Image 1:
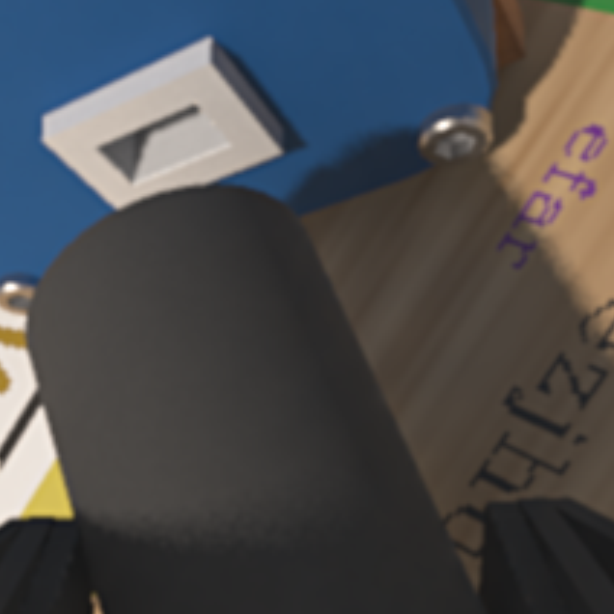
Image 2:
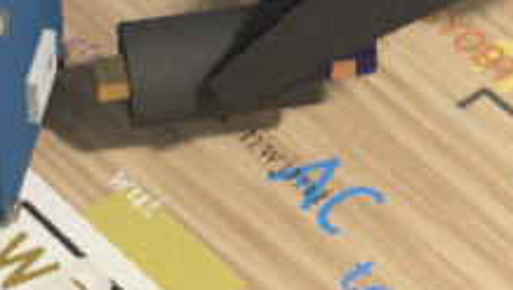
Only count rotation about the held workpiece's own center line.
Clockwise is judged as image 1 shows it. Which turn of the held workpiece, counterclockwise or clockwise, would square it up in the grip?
Clockwise
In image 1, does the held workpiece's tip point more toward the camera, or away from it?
Away
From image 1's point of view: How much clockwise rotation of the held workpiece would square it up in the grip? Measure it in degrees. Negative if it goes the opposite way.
28
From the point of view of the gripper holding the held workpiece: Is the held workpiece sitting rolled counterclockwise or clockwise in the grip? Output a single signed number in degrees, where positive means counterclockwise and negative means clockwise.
28
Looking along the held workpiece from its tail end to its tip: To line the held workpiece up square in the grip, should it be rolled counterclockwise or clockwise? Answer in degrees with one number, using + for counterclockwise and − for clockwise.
-28
